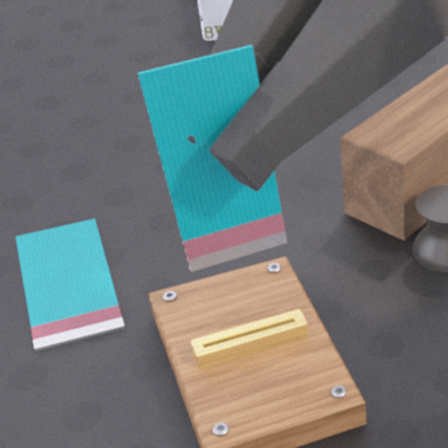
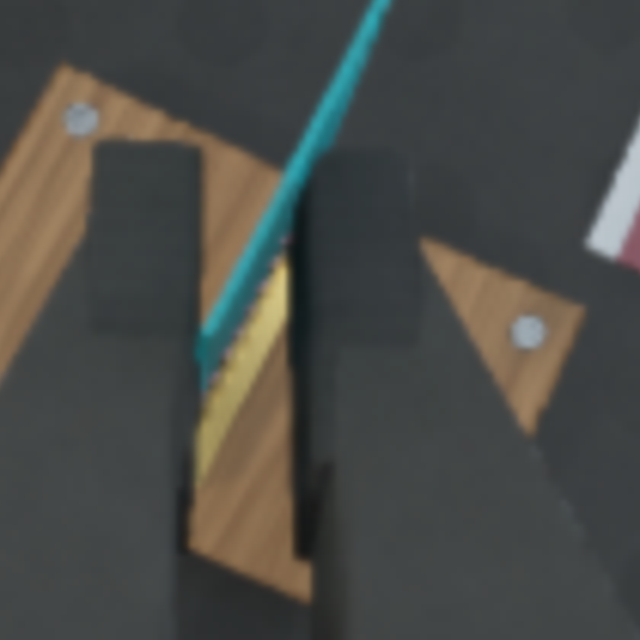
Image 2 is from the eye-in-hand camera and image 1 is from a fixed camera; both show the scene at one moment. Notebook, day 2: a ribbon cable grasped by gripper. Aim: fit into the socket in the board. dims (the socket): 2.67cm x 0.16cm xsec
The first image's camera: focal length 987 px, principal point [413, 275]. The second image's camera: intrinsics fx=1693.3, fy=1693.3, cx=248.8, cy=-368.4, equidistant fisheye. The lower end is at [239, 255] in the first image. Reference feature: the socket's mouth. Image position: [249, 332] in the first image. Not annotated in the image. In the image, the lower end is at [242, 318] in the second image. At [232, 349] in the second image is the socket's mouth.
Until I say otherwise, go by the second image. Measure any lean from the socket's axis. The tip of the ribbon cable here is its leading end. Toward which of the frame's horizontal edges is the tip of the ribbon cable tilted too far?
Toward the bottom edge

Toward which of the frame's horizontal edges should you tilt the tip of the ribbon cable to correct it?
Toward the top edge

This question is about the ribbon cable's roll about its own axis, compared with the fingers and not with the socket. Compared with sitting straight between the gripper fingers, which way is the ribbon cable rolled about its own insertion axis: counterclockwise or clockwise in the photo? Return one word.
clockwise

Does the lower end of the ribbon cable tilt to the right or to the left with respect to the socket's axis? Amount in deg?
left, 1°

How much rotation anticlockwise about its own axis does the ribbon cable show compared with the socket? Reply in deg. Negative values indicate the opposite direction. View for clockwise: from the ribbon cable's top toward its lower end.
-1
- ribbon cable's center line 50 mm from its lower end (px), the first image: [202, 91]
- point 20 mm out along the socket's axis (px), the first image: [241, 278]
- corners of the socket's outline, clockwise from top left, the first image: [202, 343], [293, 317], [295, 320], [204, 347]
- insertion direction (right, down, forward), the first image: [0.00, 0.76, 0.65]
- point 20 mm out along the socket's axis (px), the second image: [239, 327]
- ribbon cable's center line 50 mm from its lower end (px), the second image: [292, 182]
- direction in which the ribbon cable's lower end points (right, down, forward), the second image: [-0.07, 0.55, 0.83]
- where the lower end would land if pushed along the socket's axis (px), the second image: [231, 351]
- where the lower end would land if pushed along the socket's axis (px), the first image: [250, 331]
